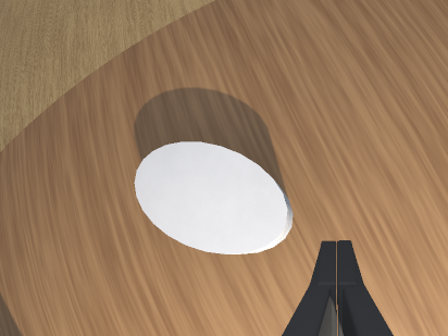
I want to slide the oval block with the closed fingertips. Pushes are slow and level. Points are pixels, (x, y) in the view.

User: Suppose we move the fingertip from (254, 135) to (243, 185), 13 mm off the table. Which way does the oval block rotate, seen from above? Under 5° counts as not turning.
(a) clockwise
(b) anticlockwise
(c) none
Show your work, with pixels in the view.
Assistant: In the view, it goes mostly down.
The center of mass is at (209, 198).
The push's line passes right of the center of mass.
Pushing down, right of the center of mass, turns it clockwise.
Answer: a
